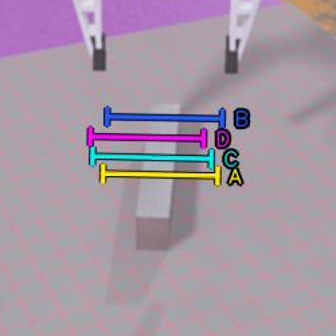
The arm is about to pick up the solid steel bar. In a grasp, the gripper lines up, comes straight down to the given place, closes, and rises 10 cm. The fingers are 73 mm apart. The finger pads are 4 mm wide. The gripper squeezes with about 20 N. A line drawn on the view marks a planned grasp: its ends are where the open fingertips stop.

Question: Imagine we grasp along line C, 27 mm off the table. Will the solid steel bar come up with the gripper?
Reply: No
